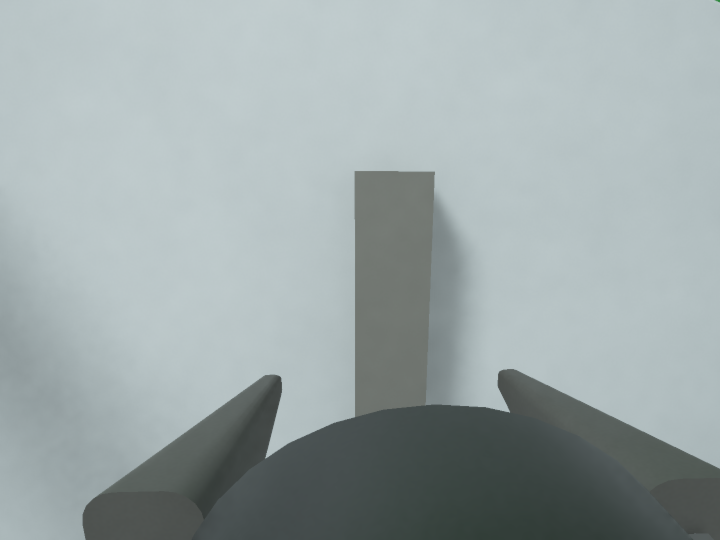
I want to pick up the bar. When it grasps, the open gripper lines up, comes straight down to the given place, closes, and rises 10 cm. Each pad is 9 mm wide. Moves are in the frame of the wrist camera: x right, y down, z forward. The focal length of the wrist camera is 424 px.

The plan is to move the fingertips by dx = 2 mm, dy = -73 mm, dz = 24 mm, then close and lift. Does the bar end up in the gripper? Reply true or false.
true

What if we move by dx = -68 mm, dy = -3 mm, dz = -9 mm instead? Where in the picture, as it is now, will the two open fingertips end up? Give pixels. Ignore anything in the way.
[73, 381] and [302, 376]

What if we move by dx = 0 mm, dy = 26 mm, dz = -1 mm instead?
[281, 459] and [499, 454]

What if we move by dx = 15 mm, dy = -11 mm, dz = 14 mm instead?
[327, 347] and [524, 342]

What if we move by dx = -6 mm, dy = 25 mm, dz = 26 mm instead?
[280, 427] and [463, 422]

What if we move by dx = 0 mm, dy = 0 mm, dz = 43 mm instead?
[299, 358] and [466, 354]

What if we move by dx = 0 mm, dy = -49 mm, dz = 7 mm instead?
[285, 246] and [491, 241]

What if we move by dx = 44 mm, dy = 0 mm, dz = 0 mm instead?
[406, 384] and [622, 379]

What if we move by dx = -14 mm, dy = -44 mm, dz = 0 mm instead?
[240, 259] and [456, 254]
